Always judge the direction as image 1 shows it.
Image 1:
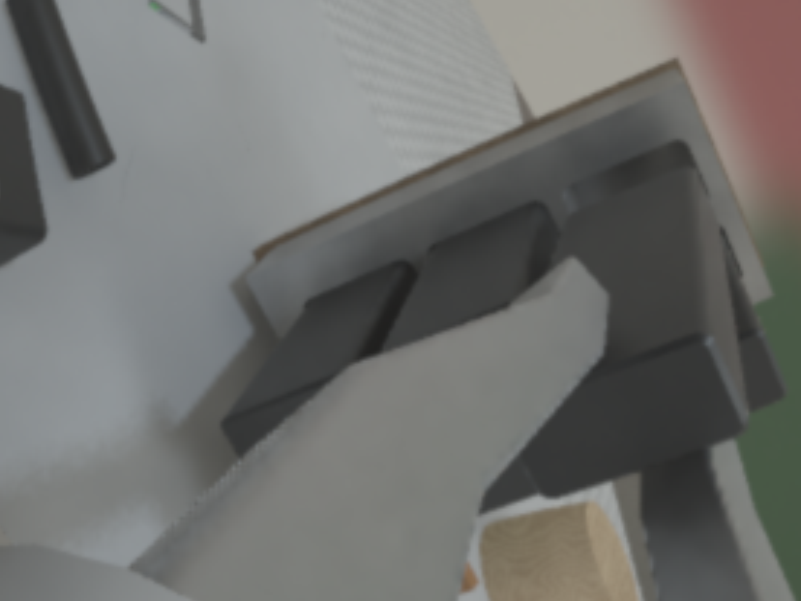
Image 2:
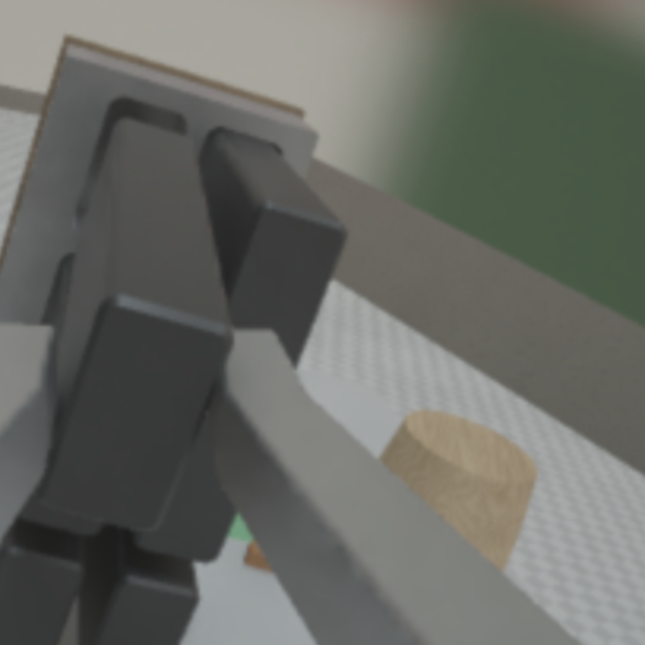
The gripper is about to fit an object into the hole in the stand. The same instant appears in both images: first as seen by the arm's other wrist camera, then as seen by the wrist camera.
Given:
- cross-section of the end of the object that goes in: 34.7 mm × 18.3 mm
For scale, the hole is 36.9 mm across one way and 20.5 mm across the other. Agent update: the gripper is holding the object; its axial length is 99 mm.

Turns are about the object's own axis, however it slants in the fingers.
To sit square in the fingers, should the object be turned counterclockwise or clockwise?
counterclockwise
